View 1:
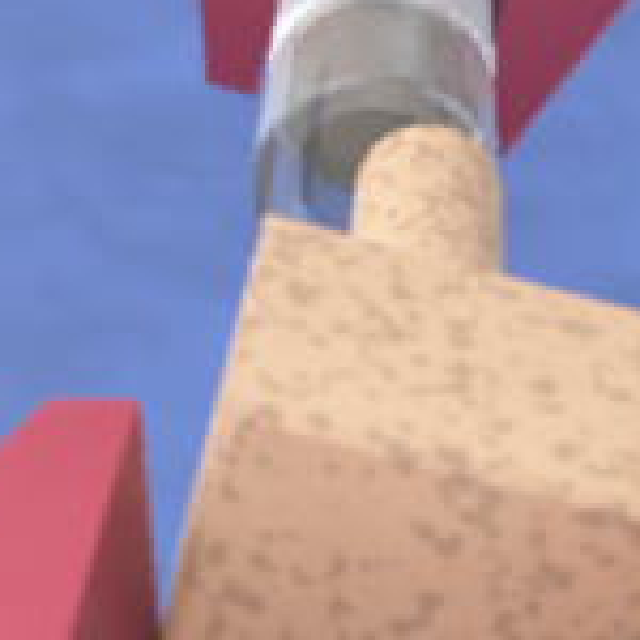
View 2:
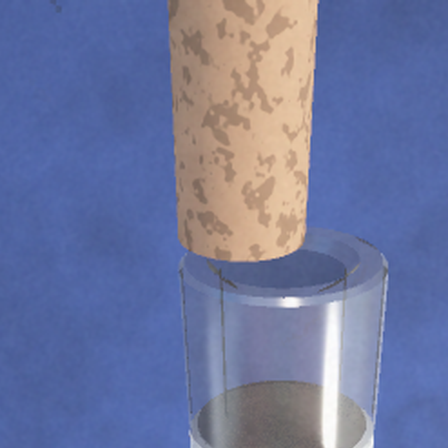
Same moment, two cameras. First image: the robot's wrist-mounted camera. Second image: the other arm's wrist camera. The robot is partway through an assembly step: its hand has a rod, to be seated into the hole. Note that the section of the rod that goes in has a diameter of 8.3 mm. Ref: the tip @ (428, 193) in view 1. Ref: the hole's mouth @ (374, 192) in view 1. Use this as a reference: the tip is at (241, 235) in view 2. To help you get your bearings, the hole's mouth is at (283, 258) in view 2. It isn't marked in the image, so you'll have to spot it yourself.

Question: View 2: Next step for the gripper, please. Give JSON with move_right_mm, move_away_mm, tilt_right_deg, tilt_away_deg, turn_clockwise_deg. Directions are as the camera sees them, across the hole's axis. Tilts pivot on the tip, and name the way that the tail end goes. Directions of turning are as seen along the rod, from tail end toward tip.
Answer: {"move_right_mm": 2.8, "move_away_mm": 1.8, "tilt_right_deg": -2, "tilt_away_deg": 2, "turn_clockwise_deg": 0}
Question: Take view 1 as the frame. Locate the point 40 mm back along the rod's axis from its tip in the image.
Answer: (407, 608)
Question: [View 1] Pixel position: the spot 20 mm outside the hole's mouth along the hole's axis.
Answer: (363, 376)
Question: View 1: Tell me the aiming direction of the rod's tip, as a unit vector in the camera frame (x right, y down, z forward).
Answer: [0.06, -0.57, 0.82]
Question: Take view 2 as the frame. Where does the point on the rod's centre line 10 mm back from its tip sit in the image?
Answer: (242, 63)
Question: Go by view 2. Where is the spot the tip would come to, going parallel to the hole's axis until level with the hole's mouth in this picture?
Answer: (242, 268)
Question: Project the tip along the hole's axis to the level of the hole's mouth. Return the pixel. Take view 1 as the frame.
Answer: (428, 175)
